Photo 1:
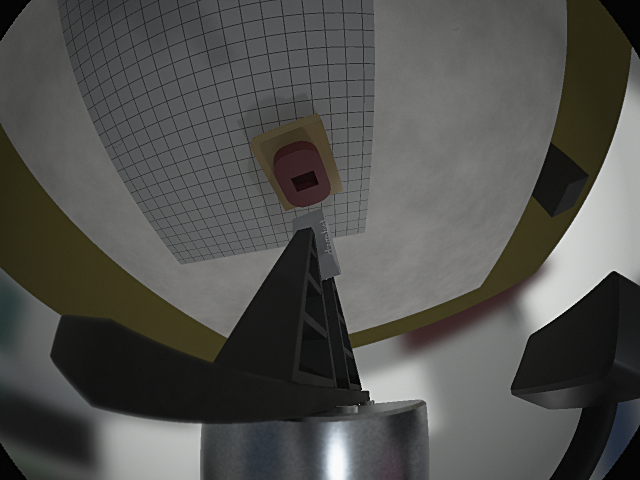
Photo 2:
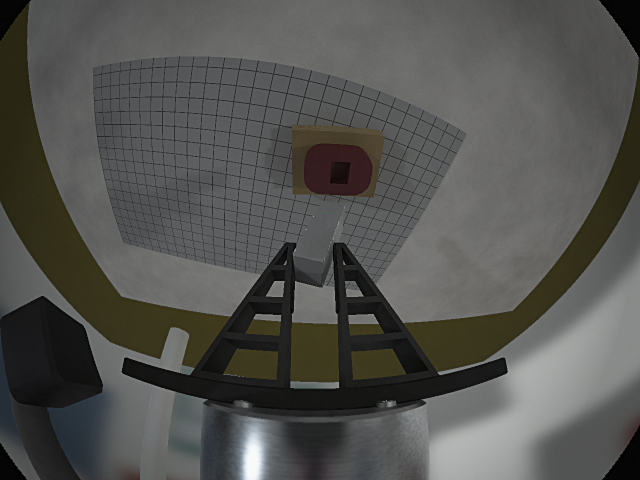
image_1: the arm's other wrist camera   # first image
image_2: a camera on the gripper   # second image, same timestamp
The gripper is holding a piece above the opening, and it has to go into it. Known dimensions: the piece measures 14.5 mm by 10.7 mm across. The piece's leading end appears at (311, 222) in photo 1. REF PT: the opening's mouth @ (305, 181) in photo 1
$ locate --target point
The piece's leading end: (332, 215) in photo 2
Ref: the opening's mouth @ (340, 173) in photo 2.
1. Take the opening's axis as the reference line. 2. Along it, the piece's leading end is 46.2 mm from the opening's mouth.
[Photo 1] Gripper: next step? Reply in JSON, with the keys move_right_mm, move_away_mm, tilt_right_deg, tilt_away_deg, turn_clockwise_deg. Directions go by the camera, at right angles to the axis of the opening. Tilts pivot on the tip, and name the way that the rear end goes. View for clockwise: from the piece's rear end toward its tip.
{"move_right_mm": 1.6, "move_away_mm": 7.4, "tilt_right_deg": 2, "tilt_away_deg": 17, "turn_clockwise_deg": 2}
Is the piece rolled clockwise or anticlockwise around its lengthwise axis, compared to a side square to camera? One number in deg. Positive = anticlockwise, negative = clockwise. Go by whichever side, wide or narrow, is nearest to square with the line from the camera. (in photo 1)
16
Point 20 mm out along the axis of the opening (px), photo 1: (309, 200)
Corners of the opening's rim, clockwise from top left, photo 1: (290, 178), (313, 170), (319, 184), (297, 192)
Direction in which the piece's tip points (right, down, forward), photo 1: [-0.07, -0.53, 0.85]
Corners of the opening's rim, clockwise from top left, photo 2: (331, 161), (350, 162), (347, 184), (329, 183)
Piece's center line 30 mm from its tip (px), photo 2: (313, 260)
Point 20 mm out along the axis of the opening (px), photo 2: (343, 188)
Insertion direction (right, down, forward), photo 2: [0.00, -0.67, 0.74]
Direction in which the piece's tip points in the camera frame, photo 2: [0.29, -0.63, 0.72]
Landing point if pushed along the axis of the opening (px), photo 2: (328, 173)
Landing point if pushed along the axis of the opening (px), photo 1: (300, 172)
